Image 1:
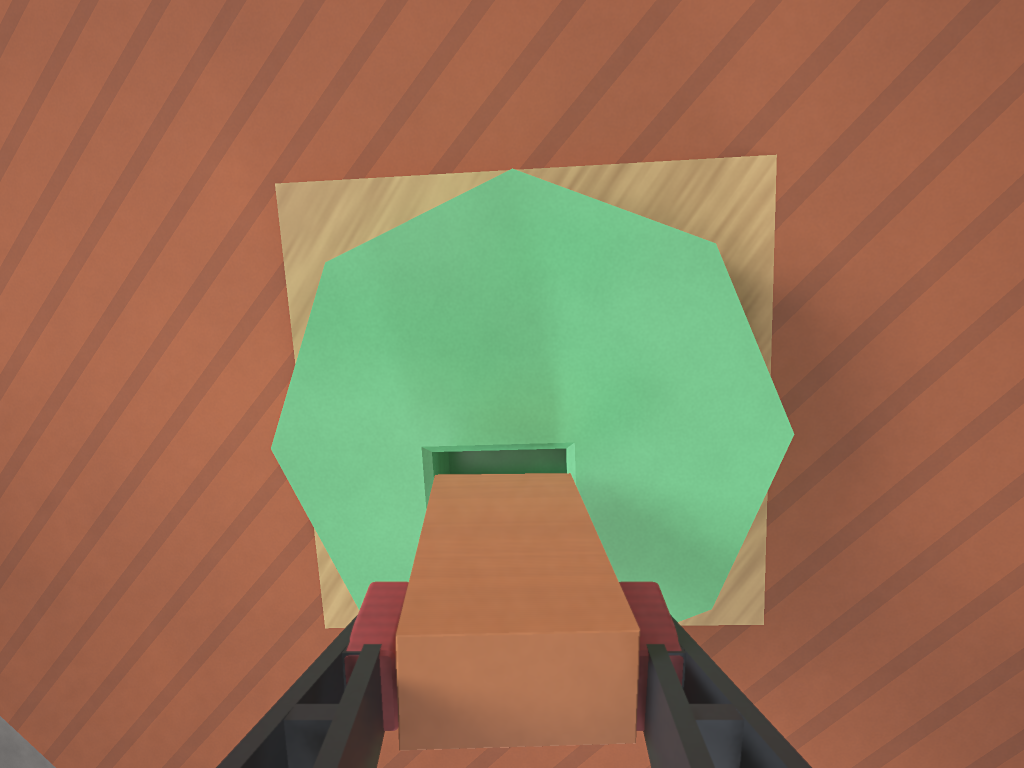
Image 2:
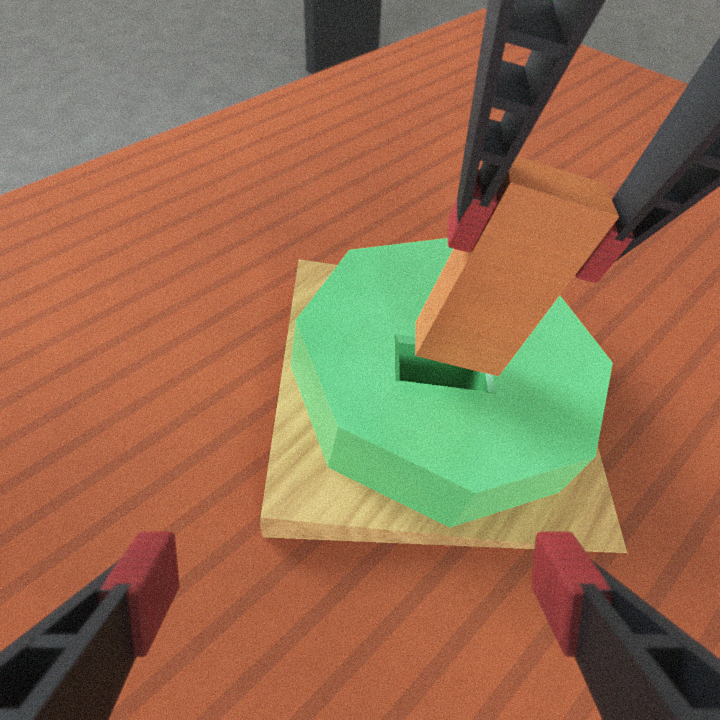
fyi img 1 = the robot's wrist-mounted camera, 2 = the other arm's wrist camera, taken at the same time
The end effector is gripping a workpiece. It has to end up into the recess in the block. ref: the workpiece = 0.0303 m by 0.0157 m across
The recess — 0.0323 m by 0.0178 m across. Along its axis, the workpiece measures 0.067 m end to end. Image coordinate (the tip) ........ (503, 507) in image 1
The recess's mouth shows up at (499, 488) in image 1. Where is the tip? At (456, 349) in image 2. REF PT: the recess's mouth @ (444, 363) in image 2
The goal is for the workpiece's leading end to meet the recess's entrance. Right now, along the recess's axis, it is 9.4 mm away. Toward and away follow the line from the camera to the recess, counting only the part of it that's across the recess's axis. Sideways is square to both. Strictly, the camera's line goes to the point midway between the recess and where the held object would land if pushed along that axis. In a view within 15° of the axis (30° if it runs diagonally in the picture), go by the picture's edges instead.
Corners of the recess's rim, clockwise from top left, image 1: (430, 454), (566, 450), (568, 522), (435, 524)
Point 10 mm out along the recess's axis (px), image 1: (496, 504)
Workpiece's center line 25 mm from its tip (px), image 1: (507, 553)
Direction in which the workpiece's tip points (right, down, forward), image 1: [-0.05, -0.16, 0.99]
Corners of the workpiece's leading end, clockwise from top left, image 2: (415, 323), (494, 343), (498, 376), (415, 355)
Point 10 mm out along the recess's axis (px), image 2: (452, 345)
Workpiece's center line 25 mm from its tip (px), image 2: (488, 298)
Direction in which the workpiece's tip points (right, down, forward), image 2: [-0.27, 0.62, 0.73]
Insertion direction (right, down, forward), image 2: [-0.16, 0.62, 0.77]
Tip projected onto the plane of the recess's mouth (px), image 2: (448, 366)
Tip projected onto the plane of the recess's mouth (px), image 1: (506, 492)

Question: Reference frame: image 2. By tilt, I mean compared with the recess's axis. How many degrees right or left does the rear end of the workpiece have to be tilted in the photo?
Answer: 5° left.

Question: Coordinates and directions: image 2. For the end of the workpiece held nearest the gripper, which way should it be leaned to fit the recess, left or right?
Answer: left

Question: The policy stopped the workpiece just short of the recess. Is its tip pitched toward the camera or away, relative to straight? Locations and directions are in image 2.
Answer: Its tip is pitched toward the camera.

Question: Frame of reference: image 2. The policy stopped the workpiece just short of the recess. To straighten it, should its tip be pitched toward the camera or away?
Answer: Its tip should be pitched away from the camera.

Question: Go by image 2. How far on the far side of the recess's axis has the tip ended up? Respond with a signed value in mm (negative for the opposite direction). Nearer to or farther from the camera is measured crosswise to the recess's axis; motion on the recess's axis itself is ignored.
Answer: -0.4

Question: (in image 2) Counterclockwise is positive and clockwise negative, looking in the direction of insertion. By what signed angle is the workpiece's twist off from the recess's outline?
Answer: -3°

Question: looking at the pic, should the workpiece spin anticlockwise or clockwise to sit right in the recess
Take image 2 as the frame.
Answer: anticlockwise

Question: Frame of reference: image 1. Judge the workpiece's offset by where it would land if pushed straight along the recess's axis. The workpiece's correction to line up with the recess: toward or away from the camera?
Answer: Toward

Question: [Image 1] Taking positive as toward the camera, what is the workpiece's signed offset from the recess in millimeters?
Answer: -0.6 mm
